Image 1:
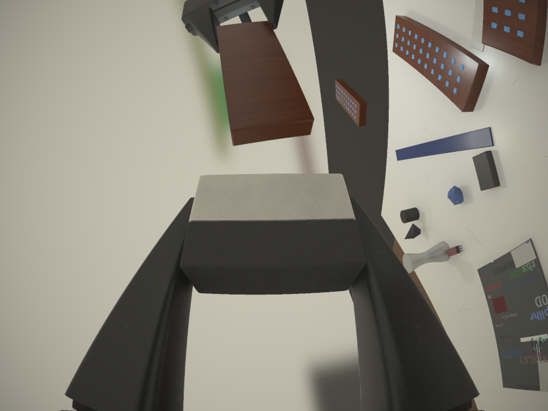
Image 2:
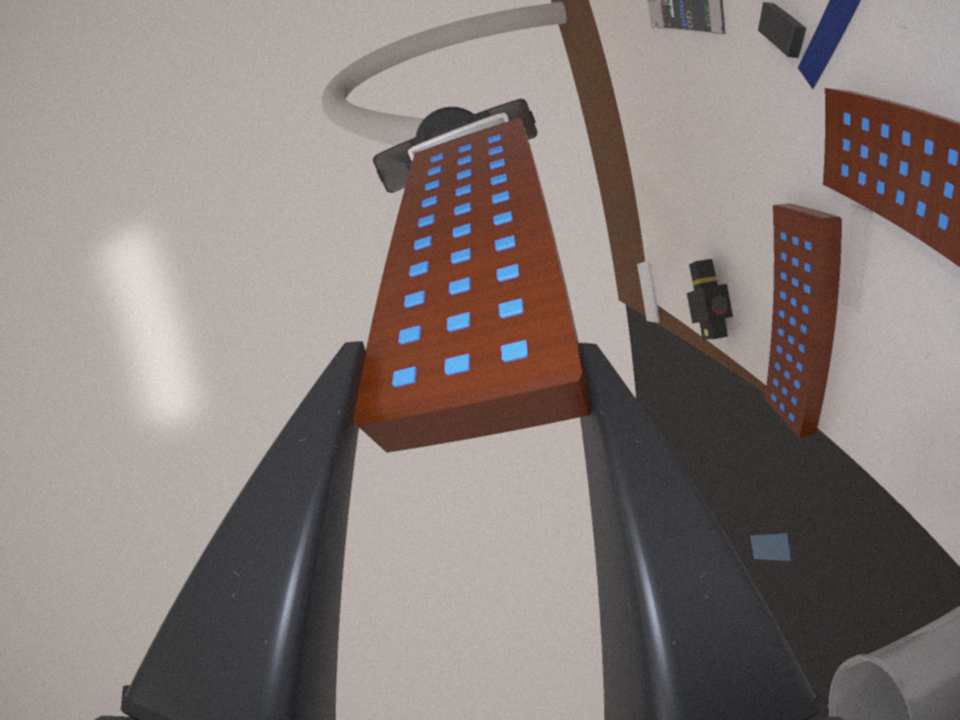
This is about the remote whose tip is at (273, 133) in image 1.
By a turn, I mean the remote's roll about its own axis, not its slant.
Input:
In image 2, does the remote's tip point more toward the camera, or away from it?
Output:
Away
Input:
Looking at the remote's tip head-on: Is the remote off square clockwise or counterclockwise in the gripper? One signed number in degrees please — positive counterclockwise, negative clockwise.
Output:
-21
